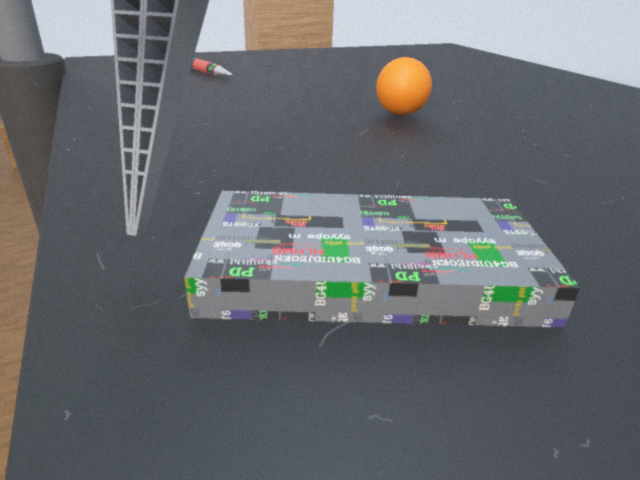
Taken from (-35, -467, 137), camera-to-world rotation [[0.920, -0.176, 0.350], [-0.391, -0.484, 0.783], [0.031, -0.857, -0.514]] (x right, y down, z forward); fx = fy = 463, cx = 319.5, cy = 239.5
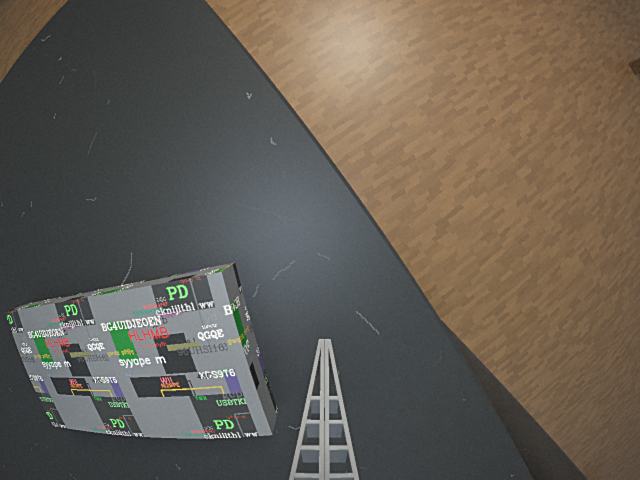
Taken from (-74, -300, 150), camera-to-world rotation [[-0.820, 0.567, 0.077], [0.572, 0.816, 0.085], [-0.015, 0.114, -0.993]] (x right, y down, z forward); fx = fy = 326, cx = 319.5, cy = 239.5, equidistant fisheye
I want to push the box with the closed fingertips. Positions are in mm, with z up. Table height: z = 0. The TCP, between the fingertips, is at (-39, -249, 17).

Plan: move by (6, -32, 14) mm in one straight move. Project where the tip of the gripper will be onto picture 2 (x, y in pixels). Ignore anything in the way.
(265, 305)

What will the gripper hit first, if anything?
Nothing

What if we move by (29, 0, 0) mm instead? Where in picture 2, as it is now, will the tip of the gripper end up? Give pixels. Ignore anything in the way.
(272, 375)

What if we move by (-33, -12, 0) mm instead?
(373, 281)

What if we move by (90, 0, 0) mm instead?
(186, 420)
